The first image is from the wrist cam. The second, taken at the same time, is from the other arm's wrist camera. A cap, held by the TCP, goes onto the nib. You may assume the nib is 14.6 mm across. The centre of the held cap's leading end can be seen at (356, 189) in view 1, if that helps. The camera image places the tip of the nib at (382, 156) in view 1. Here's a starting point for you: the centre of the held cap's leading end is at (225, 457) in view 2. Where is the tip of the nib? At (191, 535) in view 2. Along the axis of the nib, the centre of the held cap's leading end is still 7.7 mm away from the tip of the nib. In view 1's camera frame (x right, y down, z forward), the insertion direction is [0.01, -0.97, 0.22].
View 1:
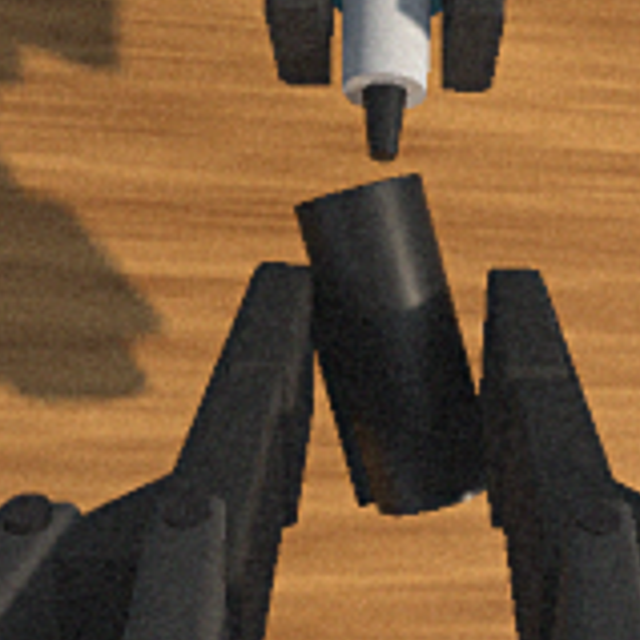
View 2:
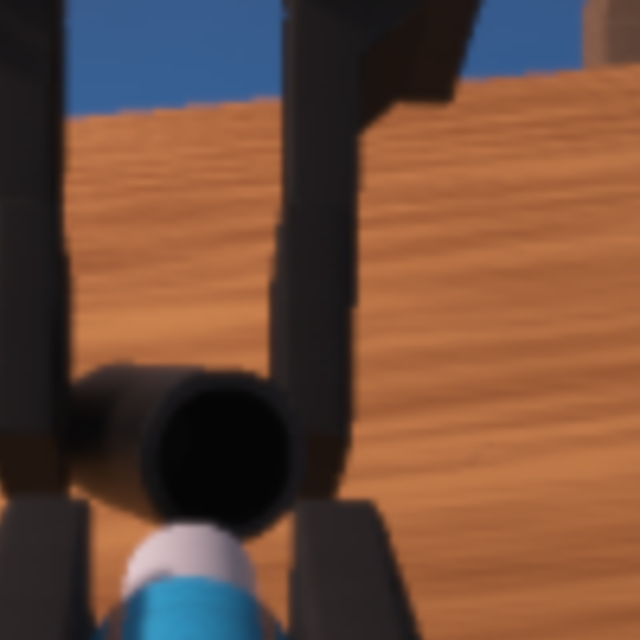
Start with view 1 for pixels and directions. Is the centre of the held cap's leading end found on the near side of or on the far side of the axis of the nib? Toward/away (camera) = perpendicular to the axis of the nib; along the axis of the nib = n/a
near side

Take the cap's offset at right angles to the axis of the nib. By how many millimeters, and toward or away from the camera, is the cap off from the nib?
5.6 mm toward the camera.

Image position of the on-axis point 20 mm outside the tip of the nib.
(379, 280)

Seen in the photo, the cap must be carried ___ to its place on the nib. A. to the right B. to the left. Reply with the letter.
A

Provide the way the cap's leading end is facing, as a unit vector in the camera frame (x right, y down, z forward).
[-0.25, -0.96, -0.12]

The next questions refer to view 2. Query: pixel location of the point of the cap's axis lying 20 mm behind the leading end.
(176, 446)

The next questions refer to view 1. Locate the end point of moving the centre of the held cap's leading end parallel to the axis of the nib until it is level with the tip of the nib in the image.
(358, 140)

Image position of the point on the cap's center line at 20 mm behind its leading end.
(391, 319)

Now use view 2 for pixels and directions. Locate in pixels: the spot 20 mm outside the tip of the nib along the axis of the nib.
(192, 460)

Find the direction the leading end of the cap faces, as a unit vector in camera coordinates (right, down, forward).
[0.29, 0.16, -0.94]

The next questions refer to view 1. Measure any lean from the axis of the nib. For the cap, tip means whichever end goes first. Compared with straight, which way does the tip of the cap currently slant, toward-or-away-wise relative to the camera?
Toward the camera

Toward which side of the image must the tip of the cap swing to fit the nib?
Right

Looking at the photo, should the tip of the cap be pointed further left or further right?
It should be pointed further right.

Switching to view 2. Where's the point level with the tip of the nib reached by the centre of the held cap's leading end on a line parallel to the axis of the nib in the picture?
(226, 487)

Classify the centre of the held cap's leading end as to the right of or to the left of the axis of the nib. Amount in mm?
3.7 mm right
